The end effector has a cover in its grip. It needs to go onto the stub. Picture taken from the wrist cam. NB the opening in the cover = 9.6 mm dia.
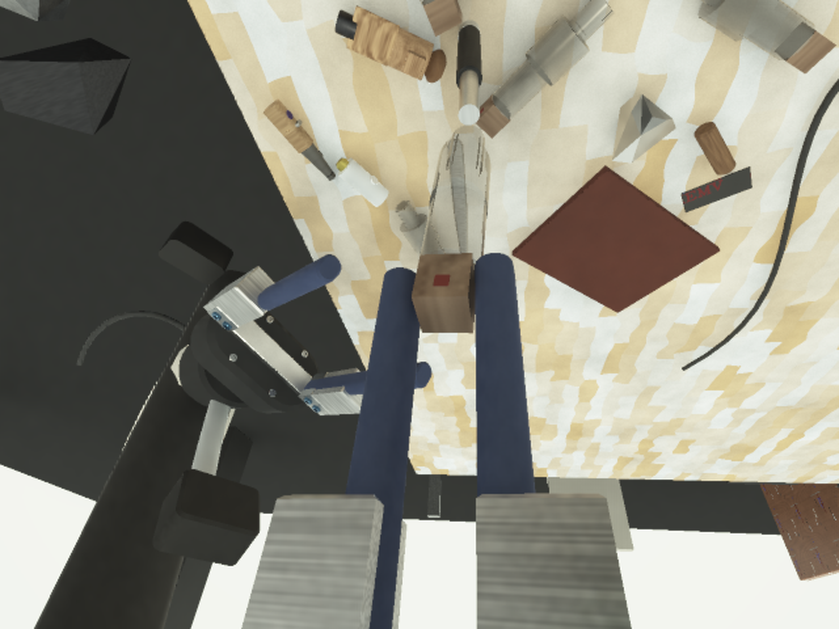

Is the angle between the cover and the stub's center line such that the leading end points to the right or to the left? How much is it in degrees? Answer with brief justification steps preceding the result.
Leading end at (468, 141)
50 mm back along its center line: (456, 226)
If it were straight, that would be at (467, 225)
The difference has a component of 11.5 px to the left
At about 3.25 px/mm, that's 11.5 / 3.25 = 3.5 mm
Its rear end leans asin(3.5 / 50) = 4° that way, so its leading end points to the right
=> Right, 4°
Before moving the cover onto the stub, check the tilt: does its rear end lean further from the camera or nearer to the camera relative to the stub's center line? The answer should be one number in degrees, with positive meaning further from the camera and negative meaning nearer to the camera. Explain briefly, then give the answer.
If it were straight, the cover would be seen about 29° from end-on
It's seen about 29° from end-on
Its rear end leans 29 - 29 = 0°
=> 0
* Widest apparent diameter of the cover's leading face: 34 px
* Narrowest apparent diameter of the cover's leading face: 32 px
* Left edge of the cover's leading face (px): (451, 141)
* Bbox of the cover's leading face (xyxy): [451, 124, 485, 156]
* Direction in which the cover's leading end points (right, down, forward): [0.14, -0.78, 0.61]
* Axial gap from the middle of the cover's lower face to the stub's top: 22.9 mm
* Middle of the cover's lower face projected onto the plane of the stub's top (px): (468, 112)
